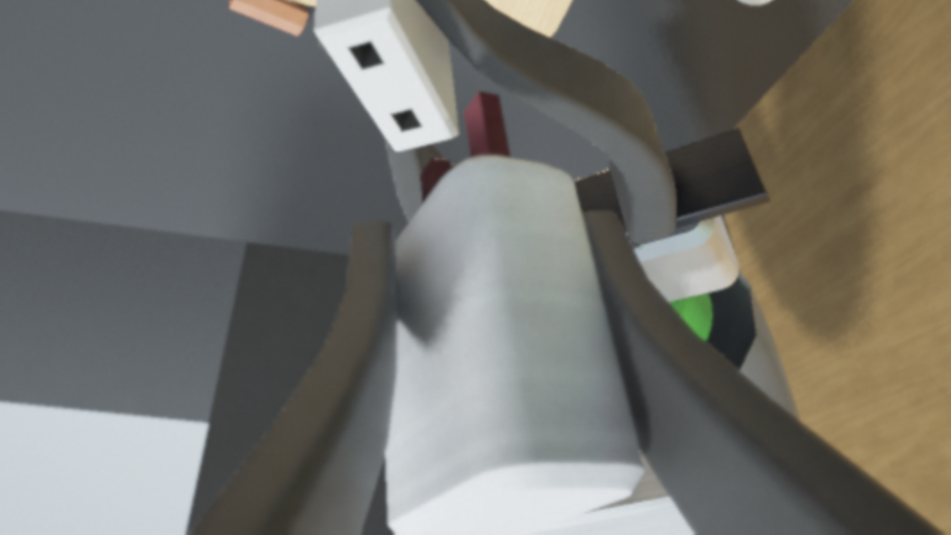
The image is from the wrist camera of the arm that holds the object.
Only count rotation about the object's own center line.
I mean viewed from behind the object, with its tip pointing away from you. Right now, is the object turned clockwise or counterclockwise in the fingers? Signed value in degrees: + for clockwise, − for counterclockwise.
+23
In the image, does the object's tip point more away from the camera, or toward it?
Away
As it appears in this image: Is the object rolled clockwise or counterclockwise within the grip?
Clockwise
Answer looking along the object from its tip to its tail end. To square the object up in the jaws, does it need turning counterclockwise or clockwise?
Clockwise
